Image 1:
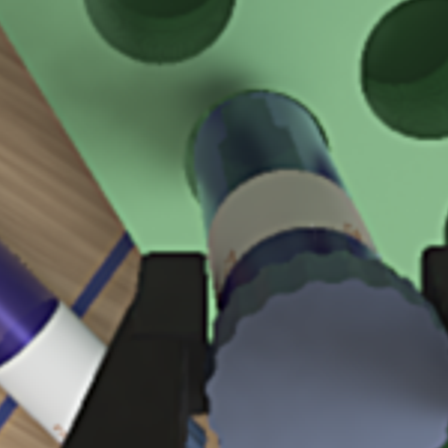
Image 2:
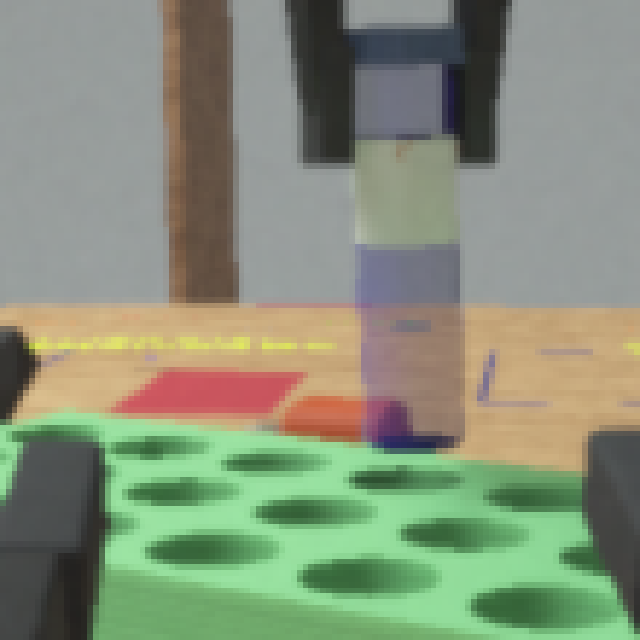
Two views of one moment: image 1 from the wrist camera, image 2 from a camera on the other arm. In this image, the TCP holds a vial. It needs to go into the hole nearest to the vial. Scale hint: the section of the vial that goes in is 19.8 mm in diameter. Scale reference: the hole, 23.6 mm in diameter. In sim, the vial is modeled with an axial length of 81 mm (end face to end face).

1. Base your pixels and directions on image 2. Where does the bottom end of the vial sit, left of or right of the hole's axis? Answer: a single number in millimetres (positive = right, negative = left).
2.2

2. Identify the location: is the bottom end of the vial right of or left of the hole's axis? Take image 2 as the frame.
Right

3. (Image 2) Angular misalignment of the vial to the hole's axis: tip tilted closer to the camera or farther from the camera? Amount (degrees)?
Farther, 1 degree

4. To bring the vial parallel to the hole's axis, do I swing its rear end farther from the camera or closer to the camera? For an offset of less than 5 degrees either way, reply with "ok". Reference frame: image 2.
ok

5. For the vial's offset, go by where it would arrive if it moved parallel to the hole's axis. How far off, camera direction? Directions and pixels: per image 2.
3.0 mm too close to the camera.

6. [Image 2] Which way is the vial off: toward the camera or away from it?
Toward the camera, 3.0 mm.

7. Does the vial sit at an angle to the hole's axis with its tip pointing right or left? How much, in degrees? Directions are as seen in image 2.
Right, 2 degrees

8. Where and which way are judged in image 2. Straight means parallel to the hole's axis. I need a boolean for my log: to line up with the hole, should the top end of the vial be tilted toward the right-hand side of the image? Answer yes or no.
yes
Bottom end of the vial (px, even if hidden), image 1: (257, 153)
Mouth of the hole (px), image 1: (257, 161)
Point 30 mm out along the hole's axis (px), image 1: (268, 226)
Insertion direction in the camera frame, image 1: [-0.03, -0.41, 0.91]
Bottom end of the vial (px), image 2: (414, 443)
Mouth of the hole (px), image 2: (403, 479)
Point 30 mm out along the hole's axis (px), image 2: (402, 330)
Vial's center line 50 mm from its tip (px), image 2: (405, 189)
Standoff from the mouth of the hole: 7.8 mm
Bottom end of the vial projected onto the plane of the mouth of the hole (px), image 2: (414, 482)
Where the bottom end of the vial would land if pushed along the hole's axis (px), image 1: (255, 139)
